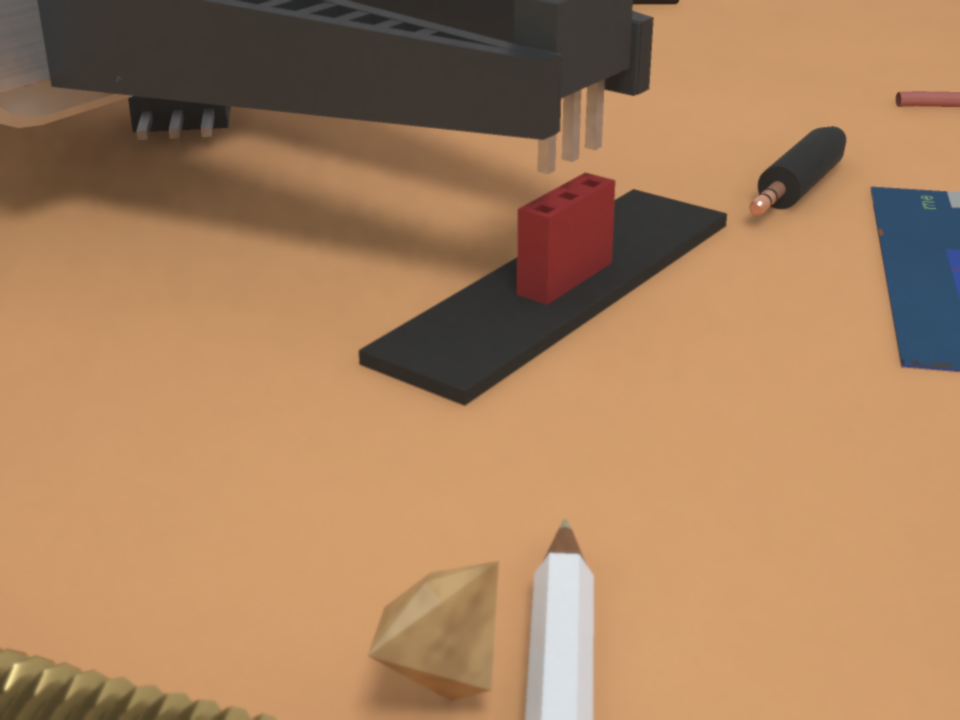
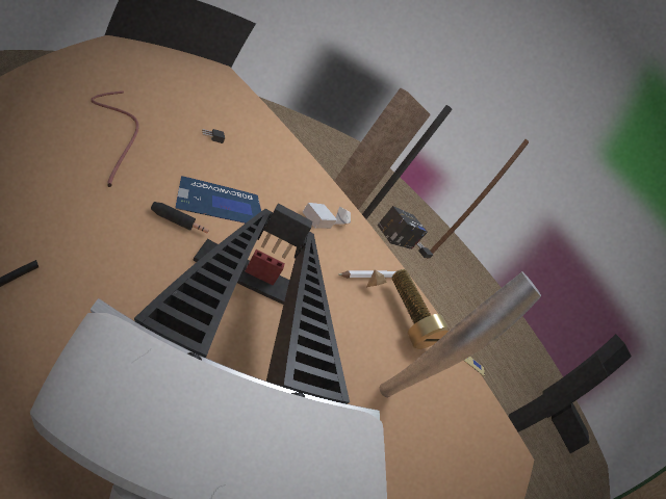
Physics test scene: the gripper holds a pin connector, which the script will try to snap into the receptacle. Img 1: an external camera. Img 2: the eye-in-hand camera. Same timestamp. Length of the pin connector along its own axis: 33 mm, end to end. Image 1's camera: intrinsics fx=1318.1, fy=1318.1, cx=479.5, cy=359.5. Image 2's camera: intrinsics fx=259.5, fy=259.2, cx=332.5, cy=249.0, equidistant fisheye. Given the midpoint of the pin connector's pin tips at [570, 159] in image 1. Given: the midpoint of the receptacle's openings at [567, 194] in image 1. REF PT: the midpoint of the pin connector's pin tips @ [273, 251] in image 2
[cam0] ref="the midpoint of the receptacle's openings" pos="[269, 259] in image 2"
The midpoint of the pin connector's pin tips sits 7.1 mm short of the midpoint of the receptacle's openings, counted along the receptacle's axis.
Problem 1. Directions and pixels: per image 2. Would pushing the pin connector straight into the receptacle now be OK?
Yes. It's lined up and straight, so guide it straight in.
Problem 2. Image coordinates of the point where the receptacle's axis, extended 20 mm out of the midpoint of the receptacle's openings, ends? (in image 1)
[570, 93]
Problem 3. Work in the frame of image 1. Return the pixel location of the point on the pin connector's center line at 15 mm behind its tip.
[572, 81]
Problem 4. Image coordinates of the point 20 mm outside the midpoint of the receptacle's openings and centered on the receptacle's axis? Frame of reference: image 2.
[281, 238]
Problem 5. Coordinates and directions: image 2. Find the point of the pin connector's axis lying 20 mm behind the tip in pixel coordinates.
[285, 230]
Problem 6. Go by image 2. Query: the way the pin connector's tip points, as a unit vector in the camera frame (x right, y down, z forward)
[-0.52, 0.69, 0.50]
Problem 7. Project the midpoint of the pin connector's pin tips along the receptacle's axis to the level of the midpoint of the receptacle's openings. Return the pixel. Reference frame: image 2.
[269, 258]
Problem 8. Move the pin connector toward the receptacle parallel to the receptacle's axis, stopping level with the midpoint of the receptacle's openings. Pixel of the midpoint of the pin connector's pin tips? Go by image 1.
[569, 193]
